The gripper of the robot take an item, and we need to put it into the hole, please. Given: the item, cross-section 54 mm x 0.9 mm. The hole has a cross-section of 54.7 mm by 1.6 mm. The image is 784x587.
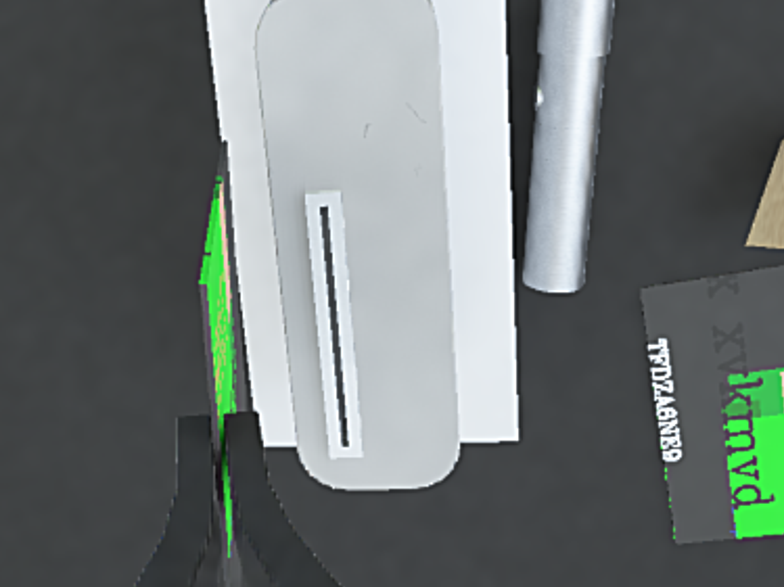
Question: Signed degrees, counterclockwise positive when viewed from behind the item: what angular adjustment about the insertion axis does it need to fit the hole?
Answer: +2
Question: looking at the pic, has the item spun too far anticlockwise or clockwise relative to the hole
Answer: clockwise
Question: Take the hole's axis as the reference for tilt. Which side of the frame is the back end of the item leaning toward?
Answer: Right
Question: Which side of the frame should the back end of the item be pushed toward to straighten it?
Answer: Left
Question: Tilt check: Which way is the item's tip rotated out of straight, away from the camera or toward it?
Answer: The tip is rotated 5° away from the camera.
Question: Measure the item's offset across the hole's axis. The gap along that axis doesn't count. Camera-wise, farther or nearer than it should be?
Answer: Nearer
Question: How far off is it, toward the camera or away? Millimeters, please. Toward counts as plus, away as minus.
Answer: +11.8 mm
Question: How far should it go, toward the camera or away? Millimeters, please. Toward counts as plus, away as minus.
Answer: -11.8 mm
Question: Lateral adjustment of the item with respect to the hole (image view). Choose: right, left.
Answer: Right
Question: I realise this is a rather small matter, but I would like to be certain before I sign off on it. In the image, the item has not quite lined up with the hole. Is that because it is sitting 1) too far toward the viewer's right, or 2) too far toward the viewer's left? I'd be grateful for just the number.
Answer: 2
